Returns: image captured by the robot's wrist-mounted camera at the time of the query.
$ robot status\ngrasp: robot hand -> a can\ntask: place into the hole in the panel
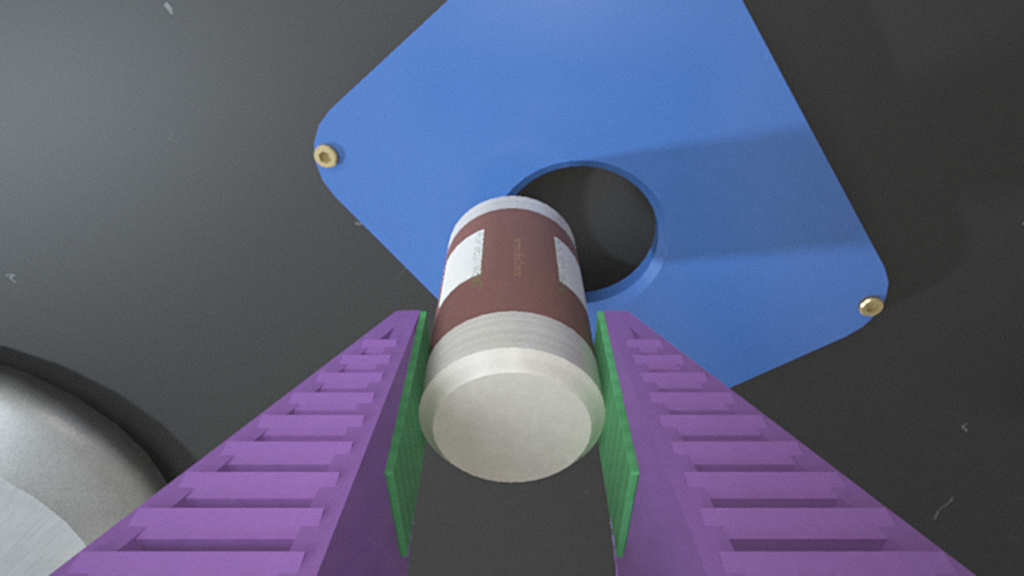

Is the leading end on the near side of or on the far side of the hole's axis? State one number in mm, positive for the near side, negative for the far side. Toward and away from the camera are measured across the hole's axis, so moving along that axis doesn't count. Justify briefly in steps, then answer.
Leading end at [512, 248], hole at [578, 244]
Gap along the axis ≈ 9.4 mm
Pushed straight in, it lands at [515, 225]
Its miss has a component of 14.5 px to the near side
Scale that way ≈ 4.34 px/mm
Offset = 14.5 / 4.34 = 3.3 mm
Answer: 3.3

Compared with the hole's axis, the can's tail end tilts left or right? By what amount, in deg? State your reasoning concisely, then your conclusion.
Leading end at [512, 248]
30 mm back along its center line: [512, 351]
If it were straight, that would be at [494, 351]
The difference has a component of 17.1 px right
At about 6.85 px/mm, that's 17.1 / 6.85 = 2.5 mm
Its tail end leans asin(2.5 / 30) = 5° that way, so its leading end points left
Answer: right, 5°

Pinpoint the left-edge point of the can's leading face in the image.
[460, 247]

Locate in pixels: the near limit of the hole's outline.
[586, 169]

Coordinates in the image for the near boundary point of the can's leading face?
[513, 201]

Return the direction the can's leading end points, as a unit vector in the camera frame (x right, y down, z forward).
[0.00, -0.56, 0.83]

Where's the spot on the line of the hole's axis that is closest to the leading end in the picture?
[579, 268]
